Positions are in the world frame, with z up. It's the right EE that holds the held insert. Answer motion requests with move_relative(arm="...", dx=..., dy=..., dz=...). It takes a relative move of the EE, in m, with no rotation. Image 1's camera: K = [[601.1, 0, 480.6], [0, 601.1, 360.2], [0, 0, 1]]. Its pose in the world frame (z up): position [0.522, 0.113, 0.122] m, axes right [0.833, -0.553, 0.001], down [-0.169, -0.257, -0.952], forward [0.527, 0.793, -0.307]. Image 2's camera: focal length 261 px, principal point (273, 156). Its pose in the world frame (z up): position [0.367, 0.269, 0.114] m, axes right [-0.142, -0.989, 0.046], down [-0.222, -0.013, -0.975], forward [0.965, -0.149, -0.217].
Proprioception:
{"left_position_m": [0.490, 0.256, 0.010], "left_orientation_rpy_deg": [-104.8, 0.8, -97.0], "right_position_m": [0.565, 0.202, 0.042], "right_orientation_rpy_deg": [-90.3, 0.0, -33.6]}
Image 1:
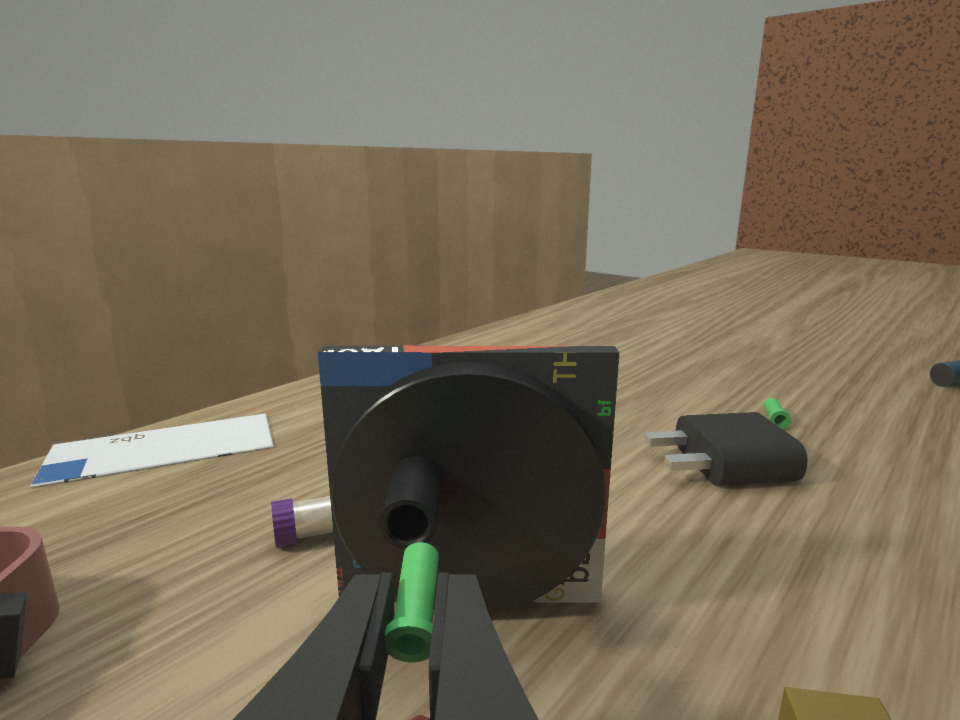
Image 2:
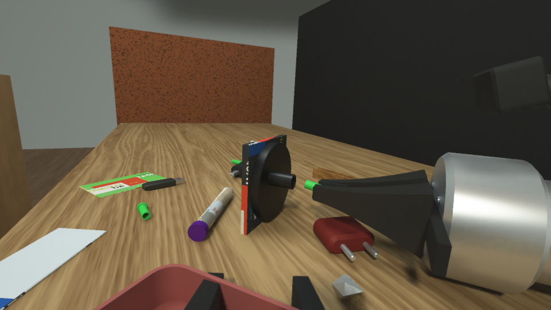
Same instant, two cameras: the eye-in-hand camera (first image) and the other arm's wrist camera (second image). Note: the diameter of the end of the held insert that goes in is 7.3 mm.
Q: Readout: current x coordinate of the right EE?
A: 0.565 m
